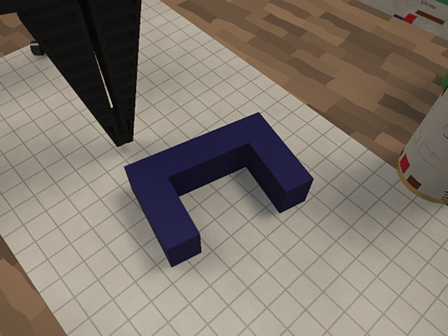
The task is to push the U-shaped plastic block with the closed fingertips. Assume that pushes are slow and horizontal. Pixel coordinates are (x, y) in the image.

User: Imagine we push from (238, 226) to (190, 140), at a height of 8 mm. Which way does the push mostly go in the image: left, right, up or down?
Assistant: up

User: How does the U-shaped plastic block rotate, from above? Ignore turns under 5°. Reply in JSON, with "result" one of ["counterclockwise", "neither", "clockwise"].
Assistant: {"result": "neither"}
